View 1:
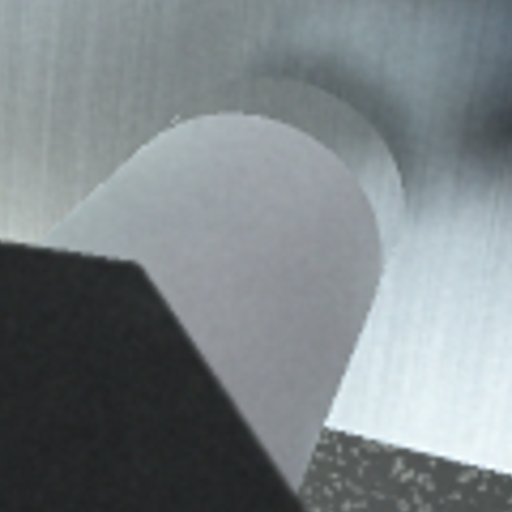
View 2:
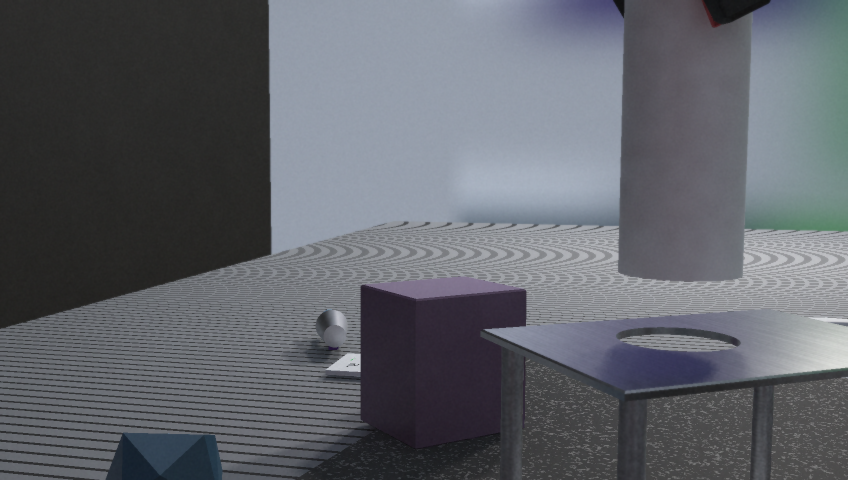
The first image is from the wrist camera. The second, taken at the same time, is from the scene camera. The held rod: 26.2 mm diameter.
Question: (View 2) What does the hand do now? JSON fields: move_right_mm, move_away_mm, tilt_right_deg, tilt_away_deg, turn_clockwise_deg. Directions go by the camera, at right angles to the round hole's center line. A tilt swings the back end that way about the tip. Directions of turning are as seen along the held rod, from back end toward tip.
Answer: {"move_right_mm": 0.0, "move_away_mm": 0.0, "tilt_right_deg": 0, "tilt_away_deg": 0, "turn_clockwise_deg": 0}
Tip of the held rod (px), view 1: [239, 246]
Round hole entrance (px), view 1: [272, 200]
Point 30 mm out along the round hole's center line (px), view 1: [196, 307]
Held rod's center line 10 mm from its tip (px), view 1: [213, 284]
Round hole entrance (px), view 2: [677, 338]
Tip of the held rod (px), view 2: [679, 273]
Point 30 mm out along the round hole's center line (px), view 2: [681, 202]
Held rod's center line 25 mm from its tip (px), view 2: [682, 158]
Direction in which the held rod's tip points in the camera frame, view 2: [0.00, 1.00, 0.09]
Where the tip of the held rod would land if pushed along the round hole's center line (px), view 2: [677, 338]
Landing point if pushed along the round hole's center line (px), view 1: [272, 200]
